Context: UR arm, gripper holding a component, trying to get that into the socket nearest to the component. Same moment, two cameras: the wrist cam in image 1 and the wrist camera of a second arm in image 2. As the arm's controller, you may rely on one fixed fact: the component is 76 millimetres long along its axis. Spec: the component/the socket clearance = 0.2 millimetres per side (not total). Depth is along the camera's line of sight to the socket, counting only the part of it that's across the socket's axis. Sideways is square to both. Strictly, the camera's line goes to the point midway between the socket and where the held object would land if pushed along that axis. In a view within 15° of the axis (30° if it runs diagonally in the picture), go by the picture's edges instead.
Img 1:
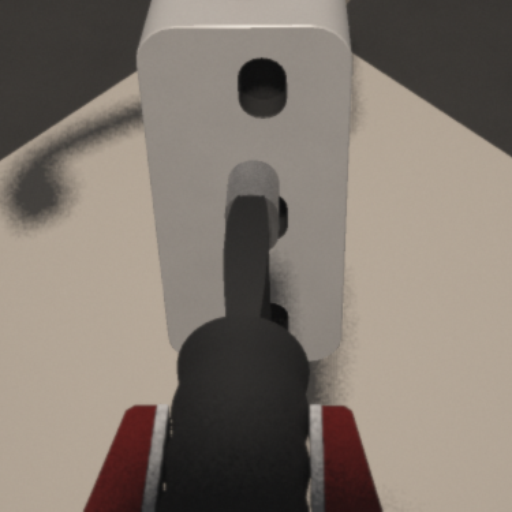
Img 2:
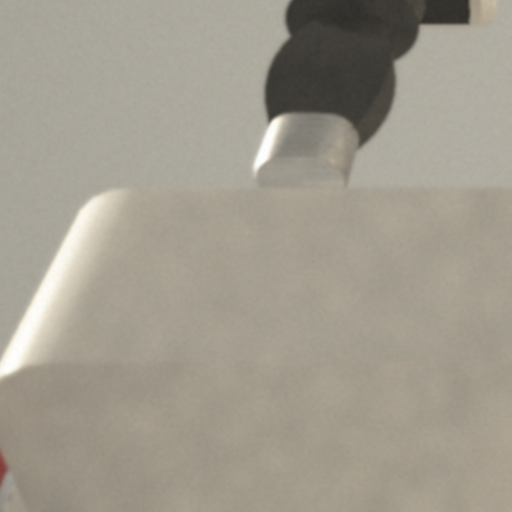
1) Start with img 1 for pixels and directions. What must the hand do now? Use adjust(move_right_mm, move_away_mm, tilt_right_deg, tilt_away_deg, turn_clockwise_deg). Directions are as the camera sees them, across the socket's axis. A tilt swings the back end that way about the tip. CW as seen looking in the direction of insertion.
adjust(0.6, -2.8, 0, -1, 0)
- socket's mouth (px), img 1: (262, 88)
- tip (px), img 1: (254, 188)
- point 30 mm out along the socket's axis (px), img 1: (258, 179)
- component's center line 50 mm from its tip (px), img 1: (240, 426)
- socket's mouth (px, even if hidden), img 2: (230, 342)
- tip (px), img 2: (300, 180)
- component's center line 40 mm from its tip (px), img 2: (351, 26)
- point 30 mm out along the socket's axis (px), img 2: (282, 180)
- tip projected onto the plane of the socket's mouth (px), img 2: (252, 337)
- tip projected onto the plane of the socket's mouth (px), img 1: (258, 100)
